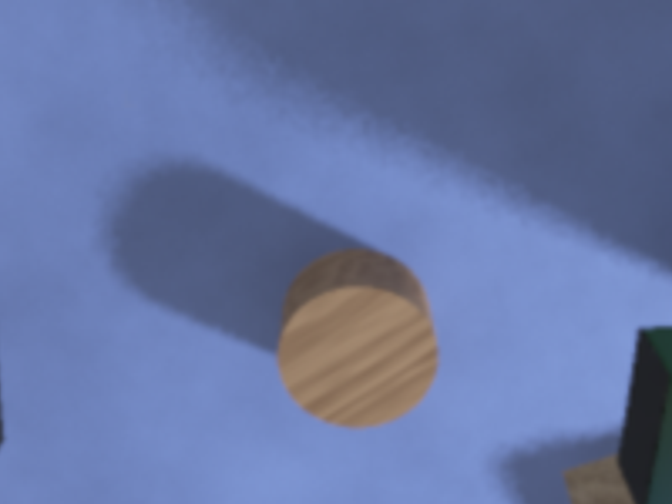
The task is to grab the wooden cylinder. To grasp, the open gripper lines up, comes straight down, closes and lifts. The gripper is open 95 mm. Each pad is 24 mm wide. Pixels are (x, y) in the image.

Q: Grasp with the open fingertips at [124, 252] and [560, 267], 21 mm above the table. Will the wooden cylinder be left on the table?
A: Yes.
